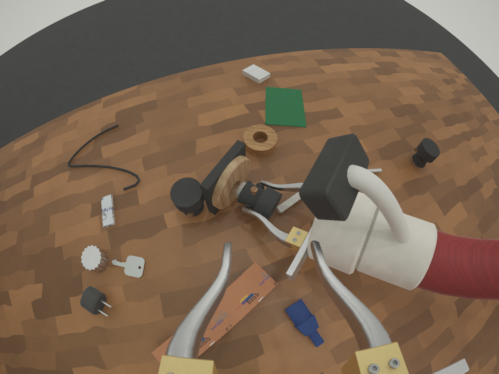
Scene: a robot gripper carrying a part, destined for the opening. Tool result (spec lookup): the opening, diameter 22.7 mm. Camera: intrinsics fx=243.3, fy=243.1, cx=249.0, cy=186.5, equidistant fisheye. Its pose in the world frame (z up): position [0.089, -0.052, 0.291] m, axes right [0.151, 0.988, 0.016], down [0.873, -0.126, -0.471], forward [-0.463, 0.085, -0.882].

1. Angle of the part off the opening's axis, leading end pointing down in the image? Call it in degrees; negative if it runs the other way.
0
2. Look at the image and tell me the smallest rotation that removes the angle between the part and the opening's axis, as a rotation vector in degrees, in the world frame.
[0, 0, -1]
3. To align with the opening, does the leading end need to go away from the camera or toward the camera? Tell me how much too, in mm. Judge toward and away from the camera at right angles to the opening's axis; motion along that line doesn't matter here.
Can't tell exactly from this view: somewhere between 2 mm away and 20 mm away. A closer look or another angle would help.
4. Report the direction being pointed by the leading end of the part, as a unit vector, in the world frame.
[-0.65, -0.76, 0.01]
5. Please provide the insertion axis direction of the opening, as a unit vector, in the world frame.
[-0.66, -0.75, 0.00]
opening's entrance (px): (234, 188)
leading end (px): (239, 189)
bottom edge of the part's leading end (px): (235, 196)
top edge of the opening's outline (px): (239, 180)
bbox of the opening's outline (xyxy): [229, 180, 239, 196]
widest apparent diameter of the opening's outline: 19 px
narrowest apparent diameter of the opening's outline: 5 px
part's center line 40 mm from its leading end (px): (268, 205)
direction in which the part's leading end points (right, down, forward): [-0.85, -0.48, 0.23]
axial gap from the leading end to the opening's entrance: 7 mm
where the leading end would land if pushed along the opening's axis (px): (234, 186)
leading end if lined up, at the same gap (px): (239, 191)
